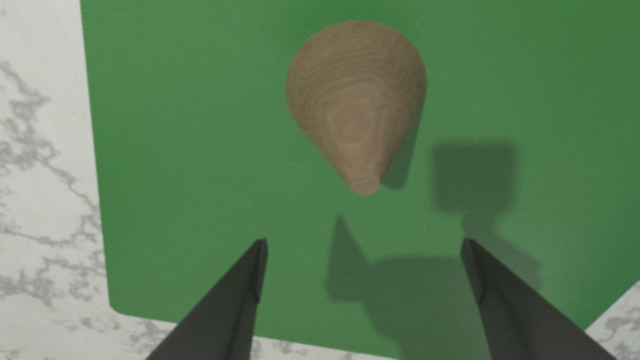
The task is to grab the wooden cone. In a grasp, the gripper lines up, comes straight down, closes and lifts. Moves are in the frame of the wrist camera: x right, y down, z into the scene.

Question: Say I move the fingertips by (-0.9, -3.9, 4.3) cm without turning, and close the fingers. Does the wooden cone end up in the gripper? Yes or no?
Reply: Yes
